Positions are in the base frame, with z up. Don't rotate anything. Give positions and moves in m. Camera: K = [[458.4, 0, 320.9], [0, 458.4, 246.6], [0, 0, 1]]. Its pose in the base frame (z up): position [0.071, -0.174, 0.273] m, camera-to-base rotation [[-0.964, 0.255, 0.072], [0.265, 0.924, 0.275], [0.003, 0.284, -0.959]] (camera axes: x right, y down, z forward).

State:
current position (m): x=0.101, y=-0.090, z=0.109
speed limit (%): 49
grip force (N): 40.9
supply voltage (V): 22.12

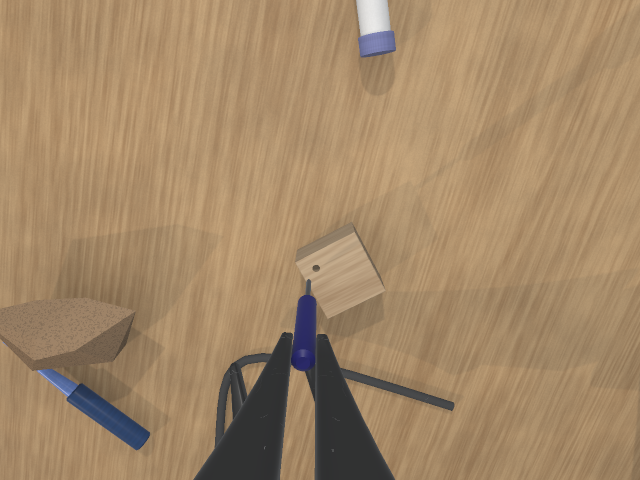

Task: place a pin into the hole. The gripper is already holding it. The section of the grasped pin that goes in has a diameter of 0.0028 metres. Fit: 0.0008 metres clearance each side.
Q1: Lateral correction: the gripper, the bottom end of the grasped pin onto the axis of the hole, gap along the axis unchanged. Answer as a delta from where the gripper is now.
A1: x=-0.005, y=-0.003, z=0.000
